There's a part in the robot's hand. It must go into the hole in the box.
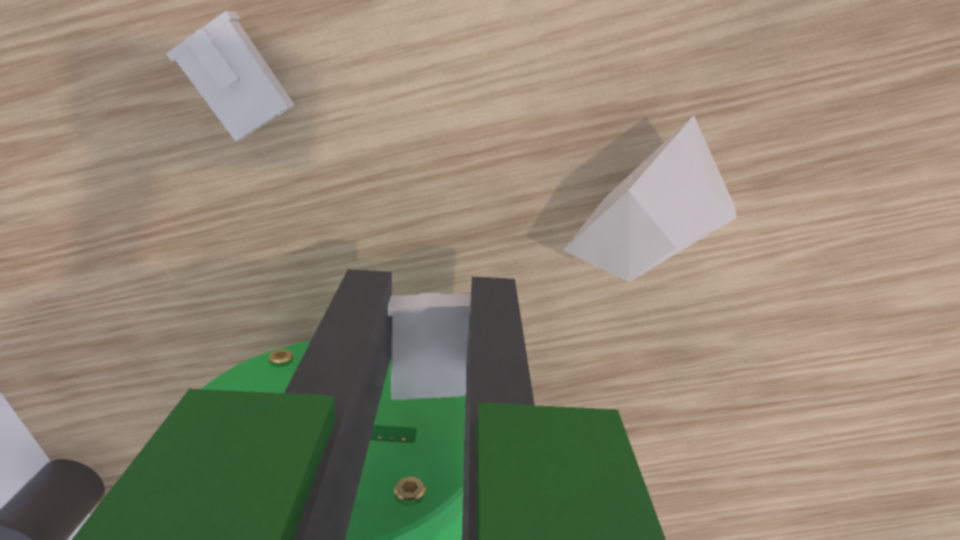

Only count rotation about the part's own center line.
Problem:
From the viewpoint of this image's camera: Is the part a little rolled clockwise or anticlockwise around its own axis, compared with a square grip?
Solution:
Anticlockwise
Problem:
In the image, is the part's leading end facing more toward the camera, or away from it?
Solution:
Away
